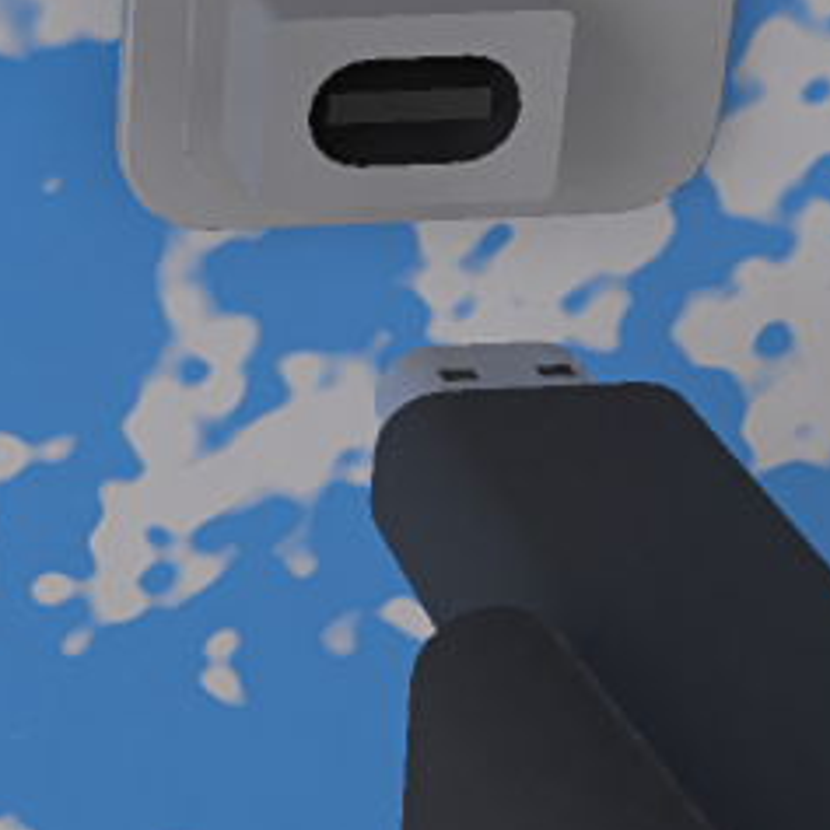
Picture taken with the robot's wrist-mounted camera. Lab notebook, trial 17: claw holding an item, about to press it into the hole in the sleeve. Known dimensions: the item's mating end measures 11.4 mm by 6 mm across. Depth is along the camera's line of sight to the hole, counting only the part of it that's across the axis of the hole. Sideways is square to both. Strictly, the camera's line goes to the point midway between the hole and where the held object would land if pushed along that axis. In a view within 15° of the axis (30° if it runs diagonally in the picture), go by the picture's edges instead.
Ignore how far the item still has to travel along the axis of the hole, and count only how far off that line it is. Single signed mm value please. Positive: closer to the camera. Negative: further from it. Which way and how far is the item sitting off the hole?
-10
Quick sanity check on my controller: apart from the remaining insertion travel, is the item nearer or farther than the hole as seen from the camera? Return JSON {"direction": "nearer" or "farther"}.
{"direction": "farther"}
